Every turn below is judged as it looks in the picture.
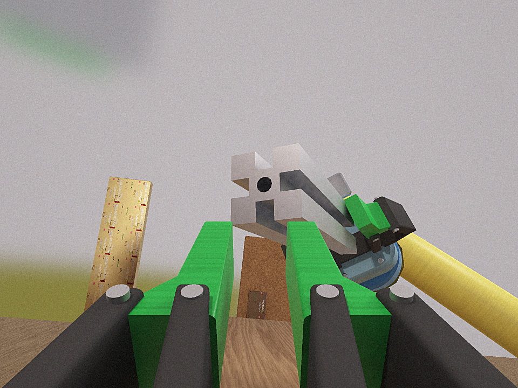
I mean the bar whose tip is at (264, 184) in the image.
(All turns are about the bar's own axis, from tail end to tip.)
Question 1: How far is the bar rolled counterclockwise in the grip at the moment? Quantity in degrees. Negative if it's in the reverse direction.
-21

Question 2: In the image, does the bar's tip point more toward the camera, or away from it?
Toward
